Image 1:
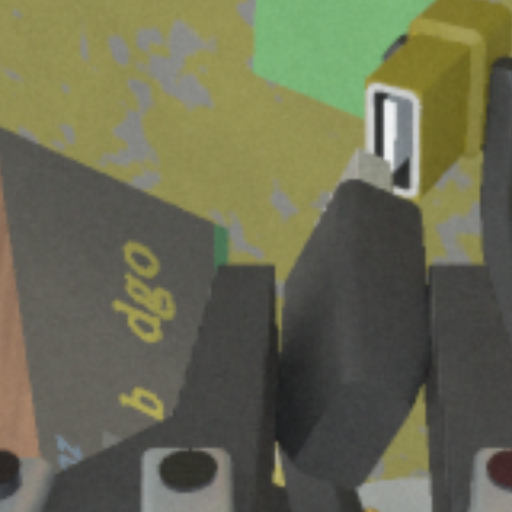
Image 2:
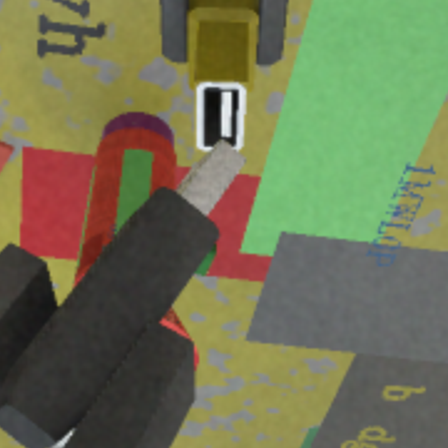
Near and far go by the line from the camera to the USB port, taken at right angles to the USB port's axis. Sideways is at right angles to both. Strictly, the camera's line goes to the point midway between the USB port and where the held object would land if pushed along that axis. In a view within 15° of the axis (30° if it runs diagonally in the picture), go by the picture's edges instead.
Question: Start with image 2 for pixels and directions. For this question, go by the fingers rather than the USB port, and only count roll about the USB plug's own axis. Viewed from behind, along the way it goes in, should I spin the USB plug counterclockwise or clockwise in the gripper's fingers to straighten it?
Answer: counterclockwise

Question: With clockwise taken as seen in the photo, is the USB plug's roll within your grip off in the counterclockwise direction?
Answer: No

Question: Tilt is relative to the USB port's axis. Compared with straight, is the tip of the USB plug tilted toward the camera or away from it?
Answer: The tip is tilted 3.5° toward the camera.

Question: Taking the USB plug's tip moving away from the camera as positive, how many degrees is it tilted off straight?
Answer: -3.5°

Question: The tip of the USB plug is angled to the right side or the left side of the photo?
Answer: It is angled to the right side.

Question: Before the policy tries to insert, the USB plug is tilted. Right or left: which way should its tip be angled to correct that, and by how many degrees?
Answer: Left, 28.8 degrees

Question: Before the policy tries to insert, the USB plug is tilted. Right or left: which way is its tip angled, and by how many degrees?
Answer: Right, 28.8 degrees

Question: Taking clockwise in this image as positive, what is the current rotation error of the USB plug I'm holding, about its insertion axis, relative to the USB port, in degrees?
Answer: +26.4°

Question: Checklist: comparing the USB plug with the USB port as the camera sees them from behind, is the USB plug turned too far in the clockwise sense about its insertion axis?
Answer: Yes

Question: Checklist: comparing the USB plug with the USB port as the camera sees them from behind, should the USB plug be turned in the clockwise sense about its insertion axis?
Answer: No

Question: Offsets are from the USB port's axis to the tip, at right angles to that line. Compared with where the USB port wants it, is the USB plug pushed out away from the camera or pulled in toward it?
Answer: Pulled in
